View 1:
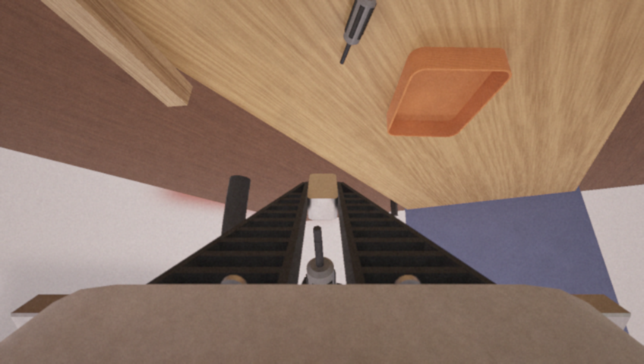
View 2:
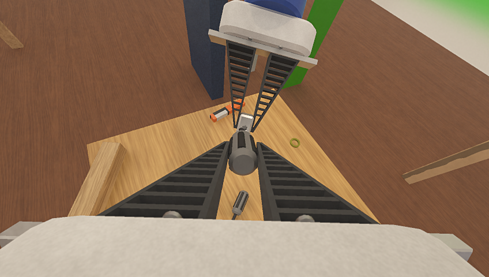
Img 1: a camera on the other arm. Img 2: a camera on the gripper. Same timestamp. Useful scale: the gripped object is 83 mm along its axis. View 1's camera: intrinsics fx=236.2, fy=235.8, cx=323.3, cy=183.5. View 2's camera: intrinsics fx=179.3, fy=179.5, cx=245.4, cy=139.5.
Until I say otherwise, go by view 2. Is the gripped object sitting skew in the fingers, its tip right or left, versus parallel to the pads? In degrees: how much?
Left, 3°

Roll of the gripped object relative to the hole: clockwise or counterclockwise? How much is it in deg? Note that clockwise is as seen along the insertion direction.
Unclear from this view: probably between 17° clockwise and 23° counterclockwise. I'd look again from closer, or from another side.

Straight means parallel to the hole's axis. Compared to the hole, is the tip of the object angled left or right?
Left.

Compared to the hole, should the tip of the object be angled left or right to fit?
Right.

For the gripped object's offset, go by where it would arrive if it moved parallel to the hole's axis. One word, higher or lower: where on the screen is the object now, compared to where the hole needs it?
higher

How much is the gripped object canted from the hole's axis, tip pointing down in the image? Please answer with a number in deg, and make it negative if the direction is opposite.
-1
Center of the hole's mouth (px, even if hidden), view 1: (323, 206)
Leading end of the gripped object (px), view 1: (317, 227)
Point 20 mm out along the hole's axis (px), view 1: (323, 231)
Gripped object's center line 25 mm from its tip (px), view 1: (319, 255)
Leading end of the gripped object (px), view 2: (241, 129)
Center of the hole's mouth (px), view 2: (244, 128)
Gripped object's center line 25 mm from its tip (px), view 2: (241, 137)
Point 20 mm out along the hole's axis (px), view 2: (244, 133)
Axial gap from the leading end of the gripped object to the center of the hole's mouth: 15.8 mm
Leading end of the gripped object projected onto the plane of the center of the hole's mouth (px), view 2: (241, 126)
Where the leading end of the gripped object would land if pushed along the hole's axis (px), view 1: (316, 207)

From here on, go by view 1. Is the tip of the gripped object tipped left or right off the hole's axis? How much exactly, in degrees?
Left, 3°

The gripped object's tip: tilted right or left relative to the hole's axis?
Left
